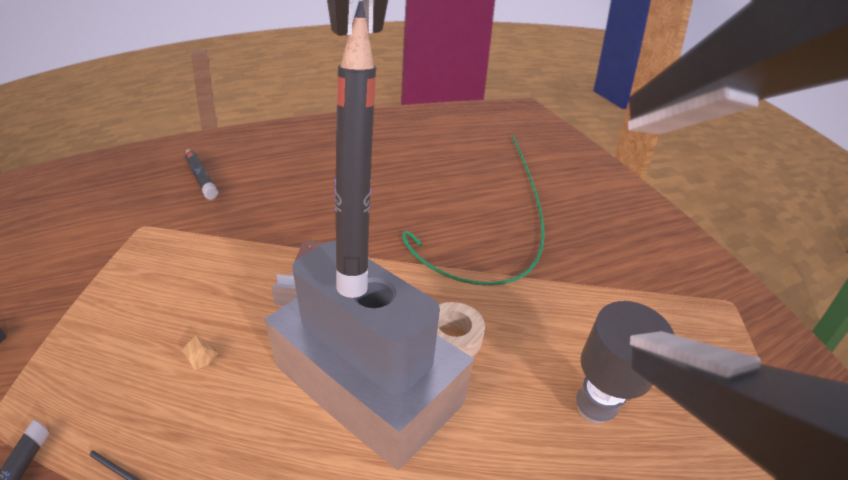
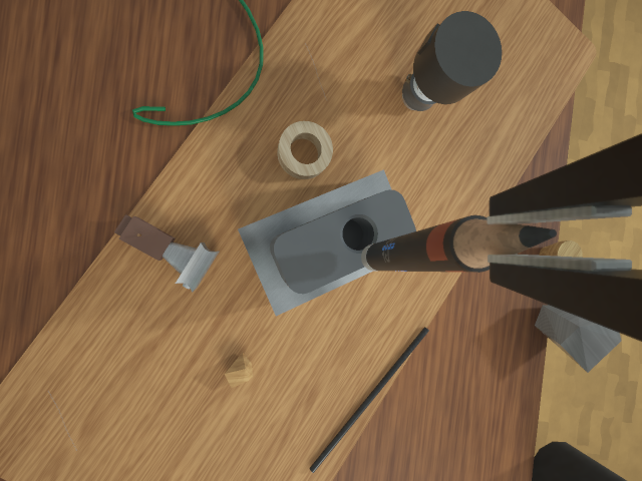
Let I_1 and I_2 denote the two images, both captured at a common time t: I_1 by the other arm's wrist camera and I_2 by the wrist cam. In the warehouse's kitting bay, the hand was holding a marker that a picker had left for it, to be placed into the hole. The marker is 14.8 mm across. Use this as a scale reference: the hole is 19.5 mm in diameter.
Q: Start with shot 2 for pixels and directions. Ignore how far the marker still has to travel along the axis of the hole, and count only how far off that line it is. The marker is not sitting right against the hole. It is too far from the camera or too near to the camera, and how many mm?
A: Too far from the camera, by 5.3 mm.
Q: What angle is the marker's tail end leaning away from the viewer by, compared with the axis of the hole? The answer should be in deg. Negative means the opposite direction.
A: -5
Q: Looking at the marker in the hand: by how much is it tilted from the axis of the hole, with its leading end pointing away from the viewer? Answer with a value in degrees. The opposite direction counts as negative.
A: 5
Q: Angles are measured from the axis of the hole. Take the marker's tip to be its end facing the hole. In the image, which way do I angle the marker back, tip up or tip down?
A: Tip up
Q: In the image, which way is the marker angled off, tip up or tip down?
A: Tip down
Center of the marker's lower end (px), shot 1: (352, 289)
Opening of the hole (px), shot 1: (374, 292)
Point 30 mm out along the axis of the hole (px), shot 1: (373, 246)
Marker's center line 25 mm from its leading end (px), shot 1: (352, 245)
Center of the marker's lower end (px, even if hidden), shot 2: (373, 257)
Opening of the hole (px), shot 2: (359, 233)
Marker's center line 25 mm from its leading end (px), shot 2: (386, 255)
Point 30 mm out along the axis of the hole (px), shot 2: (377, 232)
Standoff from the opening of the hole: 11.1 mm
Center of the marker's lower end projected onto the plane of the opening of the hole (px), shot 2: (367, 256)
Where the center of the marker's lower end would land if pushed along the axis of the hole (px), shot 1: (353, 305)
